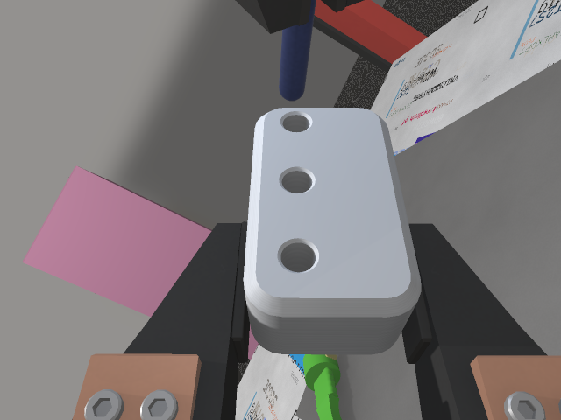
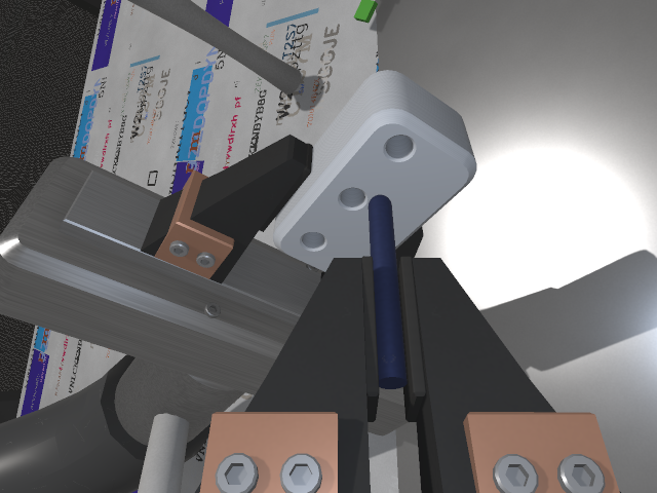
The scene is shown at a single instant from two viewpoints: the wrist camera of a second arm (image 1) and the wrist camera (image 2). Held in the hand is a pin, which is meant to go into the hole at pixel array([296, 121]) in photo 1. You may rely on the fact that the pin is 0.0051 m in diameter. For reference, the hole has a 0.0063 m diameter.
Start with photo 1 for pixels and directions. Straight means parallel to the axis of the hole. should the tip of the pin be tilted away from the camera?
no

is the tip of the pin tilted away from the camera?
yes

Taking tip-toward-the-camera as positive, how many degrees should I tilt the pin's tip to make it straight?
5 degrees

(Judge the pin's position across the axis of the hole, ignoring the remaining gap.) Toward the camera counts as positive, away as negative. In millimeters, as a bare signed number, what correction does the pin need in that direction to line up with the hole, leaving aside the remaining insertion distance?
-6.6

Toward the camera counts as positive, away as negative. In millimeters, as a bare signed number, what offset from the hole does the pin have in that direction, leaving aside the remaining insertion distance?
6.6

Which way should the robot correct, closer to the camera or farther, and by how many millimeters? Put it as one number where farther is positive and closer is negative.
+6.6 mm

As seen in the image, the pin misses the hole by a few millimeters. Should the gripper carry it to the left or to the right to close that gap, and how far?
To the right, 1.2 mm

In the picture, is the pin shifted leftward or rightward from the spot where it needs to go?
It's shifted leftward.

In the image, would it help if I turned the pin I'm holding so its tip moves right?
Yes
